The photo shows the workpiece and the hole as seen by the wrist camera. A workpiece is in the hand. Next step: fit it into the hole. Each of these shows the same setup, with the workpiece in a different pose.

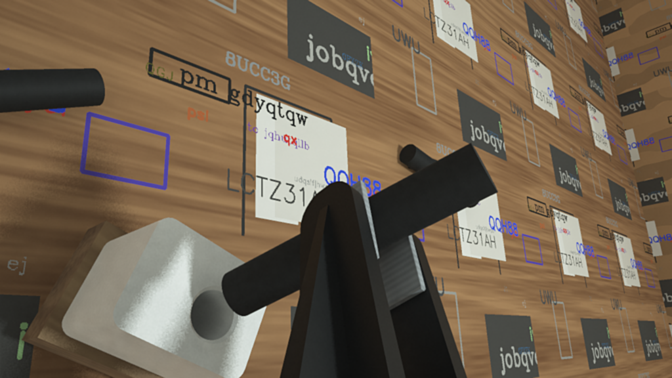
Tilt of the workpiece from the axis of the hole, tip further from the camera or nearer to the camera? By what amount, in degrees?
Nearer, 21 deg
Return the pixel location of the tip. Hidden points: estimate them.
(237, 293)
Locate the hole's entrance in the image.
(214, 314)
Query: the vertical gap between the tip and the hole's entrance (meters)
0.0096 m

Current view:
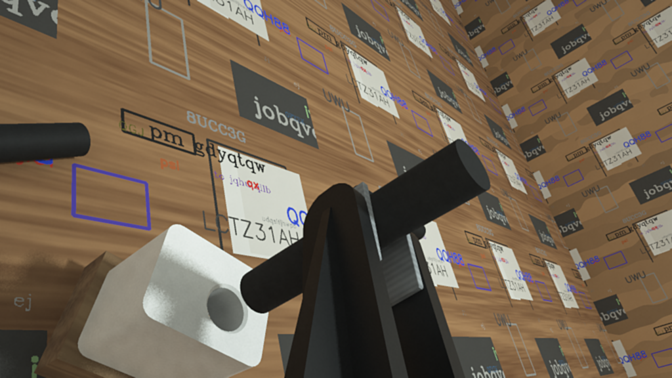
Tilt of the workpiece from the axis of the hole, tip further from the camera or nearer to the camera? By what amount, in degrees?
0 deg
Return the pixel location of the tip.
(257, 292)
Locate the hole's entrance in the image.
(227, 308)
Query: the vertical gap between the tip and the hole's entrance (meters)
0.0160 m

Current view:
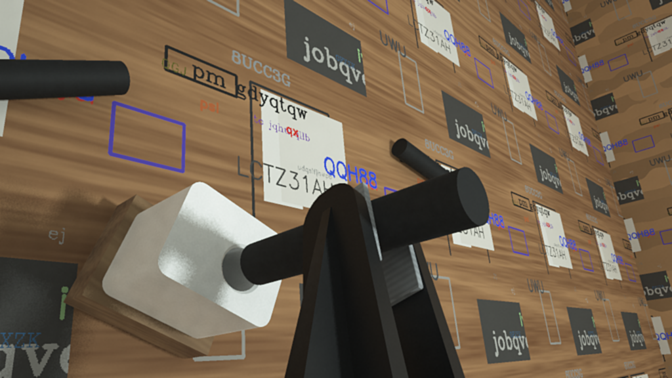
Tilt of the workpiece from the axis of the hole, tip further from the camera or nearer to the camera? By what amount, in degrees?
0 deg
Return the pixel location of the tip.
(257, 263)
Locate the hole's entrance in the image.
(242, 268)
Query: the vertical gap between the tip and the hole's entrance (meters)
0.0089 m
